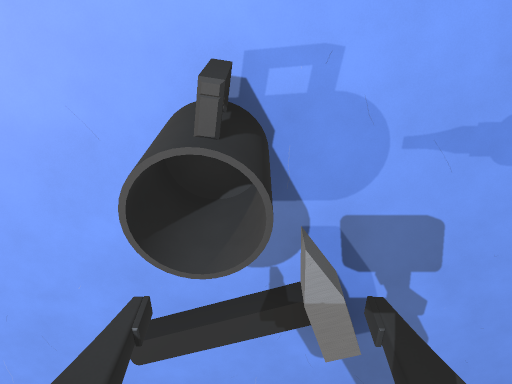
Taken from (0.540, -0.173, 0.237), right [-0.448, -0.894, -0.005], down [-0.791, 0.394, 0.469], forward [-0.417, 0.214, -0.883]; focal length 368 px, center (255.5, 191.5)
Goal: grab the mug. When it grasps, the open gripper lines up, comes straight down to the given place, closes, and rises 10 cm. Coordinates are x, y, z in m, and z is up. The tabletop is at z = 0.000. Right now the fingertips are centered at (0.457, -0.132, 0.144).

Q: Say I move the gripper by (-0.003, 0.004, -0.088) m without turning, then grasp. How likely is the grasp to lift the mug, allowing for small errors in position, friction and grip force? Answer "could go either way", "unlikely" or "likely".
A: likely

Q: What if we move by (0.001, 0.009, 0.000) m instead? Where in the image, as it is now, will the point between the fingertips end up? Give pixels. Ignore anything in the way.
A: (234, 311)

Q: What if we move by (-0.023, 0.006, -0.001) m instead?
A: (270, 349)

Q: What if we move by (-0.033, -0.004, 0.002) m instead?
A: (307, 364)
